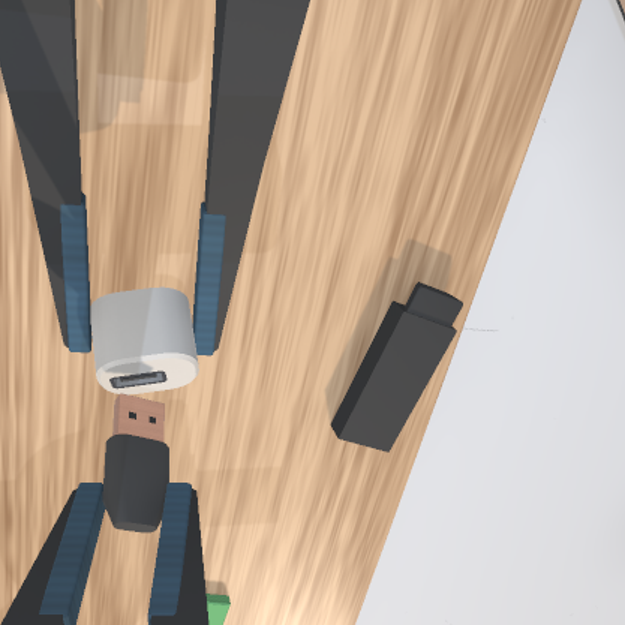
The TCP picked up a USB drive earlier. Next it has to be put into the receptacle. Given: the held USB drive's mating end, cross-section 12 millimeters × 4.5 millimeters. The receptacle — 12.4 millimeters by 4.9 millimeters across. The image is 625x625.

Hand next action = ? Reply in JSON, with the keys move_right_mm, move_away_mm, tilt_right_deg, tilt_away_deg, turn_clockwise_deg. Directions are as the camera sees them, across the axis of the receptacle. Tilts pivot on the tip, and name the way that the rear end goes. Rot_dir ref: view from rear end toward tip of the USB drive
{"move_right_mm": 0.4, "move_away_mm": 3.7, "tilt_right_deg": 8, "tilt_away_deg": 7, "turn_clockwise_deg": -30}
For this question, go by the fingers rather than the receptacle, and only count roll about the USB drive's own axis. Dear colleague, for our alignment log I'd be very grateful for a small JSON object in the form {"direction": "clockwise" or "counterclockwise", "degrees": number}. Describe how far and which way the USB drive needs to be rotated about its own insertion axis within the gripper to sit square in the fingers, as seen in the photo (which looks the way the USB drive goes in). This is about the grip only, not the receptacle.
{"direction": "counterclockwise", "degrees": 30}
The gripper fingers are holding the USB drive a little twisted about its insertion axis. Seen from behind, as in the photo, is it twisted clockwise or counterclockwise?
Clockwise
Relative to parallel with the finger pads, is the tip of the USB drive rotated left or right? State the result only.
left
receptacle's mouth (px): (138, 379)
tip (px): (139, 402)
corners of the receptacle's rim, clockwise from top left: (113, 379), (161, 372), (163, 380), (116, 386)
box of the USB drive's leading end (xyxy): [114, 392, 165, 411]
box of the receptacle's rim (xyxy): [113, 372, 163, 386]
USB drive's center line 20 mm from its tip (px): (137, 473)
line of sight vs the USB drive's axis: 60 degrees
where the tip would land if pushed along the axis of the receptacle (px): (136, 373)
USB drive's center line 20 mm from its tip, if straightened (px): (148, 476)
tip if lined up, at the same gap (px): (142, 407)
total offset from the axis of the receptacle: 4 mm
